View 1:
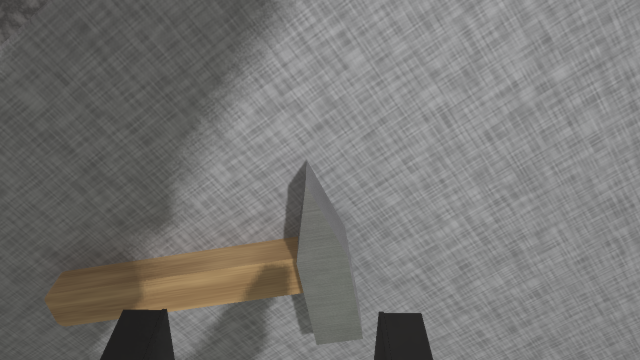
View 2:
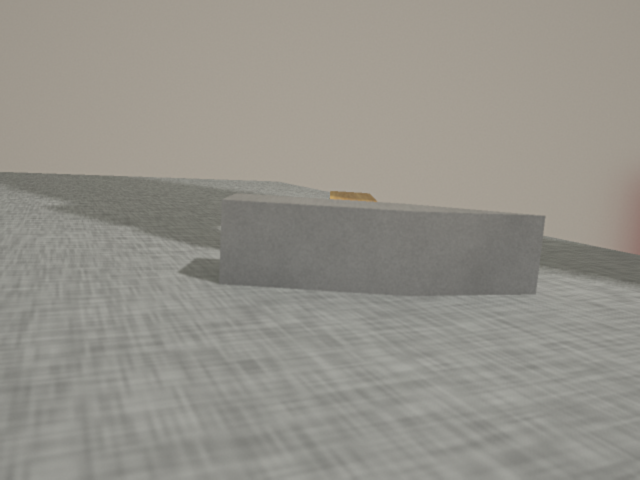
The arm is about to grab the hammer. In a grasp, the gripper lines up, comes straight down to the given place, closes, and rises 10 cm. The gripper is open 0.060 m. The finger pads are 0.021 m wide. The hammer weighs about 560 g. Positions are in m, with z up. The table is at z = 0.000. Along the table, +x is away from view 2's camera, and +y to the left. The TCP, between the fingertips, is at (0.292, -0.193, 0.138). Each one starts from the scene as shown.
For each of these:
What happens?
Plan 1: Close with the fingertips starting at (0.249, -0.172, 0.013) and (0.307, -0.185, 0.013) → It swings in the fingers, since they grip too far from its center of mass.
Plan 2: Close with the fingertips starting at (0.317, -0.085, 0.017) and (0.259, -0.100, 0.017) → It's held firmly, and lifts cleanly.
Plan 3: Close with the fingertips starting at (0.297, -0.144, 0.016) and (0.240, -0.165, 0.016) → A finger hits the hammer on the way in.
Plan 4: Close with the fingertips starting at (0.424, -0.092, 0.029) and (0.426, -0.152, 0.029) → The fingers miss it, and close on air.
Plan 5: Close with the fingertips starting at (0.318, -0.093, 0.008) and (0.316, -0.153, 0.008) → It's held firmly, and lifts cleanly.
